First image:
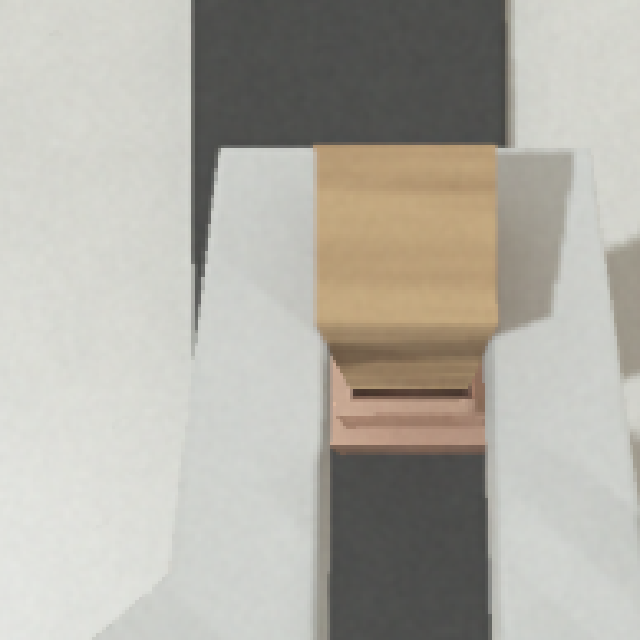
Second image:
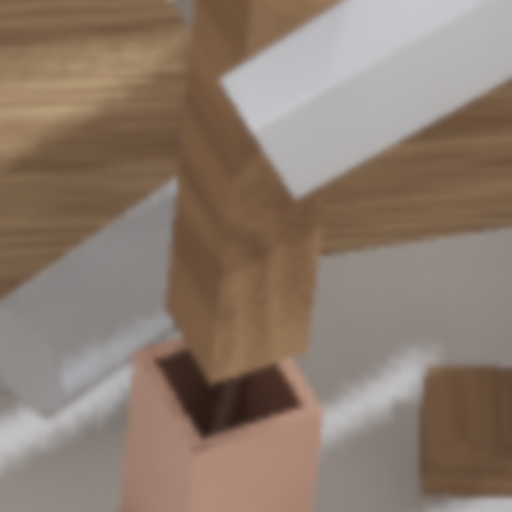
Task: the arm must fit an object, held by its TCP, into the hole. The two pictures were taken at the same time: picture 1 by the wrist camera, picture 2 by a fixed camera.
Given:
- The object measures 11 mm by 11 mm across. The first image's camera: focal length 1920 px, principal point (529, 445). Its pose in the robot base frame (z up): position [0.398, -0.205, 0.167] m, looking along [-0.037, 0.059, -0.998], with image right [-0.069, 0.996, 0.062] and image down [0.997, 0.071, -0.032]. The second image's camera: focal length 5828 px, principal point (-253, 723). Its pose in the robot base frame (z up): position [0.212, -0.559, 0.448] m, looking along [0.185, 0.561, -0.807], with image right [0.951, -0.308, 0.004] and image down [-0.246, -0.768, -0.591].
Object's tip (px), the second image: (235, 330)
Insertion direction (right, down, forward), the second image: [0.00, 0.59, 0.81]
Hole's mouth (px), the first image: (411, 338)
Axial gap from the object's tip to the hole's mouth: 8.6 mm
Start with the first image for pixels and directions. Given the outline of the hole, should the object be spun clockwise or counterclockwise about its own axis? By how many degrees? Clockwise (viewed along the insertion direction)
0 deg
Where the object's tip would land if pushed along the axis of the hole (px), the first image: (408, 338)
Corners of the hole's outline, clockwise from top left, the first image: (351, 279), (470, 278), (471, 397), (352, 398)
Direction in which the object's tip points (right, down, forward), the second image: [0.00, 0.59, 0.81]
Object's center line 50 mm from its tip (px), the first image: (406, 261)
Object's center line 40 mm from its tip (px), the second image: (265, 66)
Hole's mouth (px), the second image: (228, 381)
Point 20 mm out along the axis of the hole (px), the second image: (242, 255)
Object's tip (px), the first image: (408, 330)
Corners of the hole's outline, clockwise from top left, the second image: (154, 358), (255, 325), (303, 405), (201, 438)
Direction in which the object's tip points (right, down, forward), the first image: [-0.06, 0.03, 1.00]
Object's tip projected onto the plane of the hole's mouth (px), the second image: (229, 383)
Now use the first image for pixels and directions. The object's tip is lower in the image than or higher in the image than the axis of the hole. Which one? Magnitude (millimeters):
0.0 mm
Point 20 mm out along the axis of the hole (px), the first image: (412, 318)
